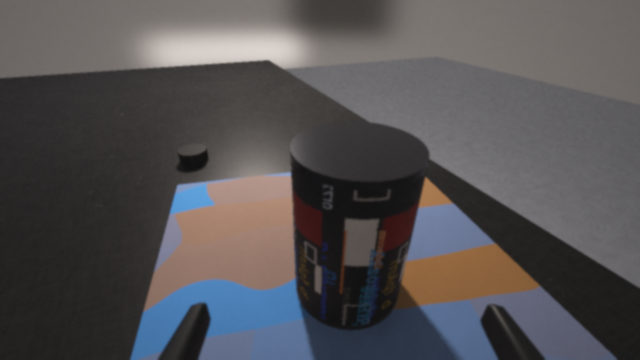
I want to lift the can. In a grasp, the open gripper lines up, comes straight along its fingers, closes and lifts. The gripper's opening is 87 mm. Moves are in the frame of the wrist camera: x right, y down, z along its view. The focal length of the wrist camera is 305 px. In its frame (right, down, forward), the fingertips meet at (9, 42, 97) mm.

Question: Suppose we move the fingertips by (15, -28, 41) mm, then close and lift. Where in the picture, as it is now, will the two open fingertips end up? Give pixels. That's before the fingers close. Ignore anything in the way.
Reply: (276, 209) and (468, 211)

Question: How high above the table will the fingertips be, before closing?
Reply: 97 mm

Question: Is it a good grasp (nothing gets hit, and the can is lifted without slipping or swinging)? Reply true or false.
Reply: false
